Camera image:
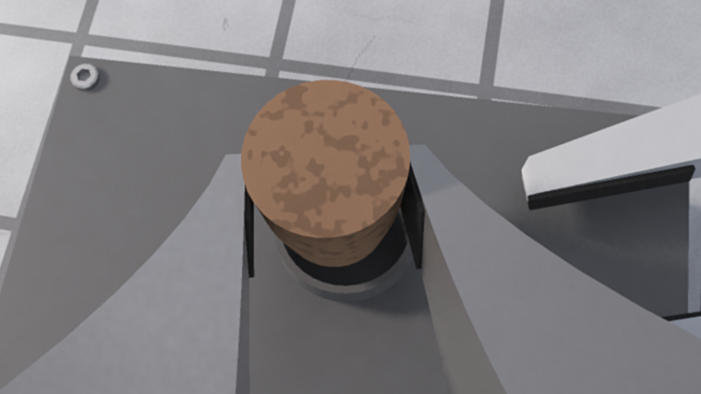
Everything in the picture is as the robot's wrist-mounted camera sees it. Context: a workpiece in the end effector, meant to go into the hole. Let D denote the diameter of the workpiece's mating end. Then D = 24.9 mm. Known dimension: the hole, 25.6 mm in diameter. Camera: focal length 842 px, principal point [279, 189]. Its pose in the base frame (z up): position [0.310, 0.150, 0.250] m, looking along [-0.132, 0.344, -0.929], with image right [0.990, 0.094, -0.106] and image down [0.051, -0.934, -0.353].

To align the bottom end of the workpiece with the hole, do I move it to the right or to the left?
right
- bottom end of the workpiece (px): [334, 215]
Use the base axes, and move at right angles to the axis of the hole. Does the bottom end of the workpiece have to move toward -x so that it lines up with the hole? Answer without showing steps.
no
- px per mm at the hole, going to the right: 5.1
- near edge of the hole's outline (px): [352, 285]
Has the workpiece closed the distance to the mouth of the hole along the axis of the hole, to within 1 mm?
no
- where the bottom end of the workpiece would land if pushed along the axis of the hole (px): [335, 222]
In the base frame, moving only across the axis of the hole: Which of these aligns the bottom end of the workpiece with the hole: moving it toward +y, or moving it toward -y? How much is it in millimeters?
0.2 mm +y
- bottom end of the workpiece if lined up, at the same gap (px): [344, 214]
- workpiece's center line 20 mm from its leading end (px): [328, 181]
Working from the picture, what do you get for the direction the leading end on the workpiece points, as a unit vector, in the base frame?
[0.00, 0.04, -1.00]
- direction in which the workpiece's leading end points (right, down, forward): [0.11, 0.32, 0.94]
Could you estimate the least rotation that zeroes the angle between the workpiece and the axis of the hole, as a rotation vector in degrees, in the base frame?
[-2, 0, 0]
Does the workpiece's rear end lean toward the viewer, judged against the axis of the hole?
yes
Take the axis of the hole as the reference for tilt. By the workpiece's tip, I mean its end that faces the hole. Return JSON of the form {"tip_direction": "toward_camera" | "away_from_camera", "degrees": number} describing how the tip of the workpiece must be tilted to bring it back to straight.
{"tip_direction": "toward_camera", "degrees": 2}
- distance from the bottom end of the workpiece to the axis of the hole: 1.9 mm
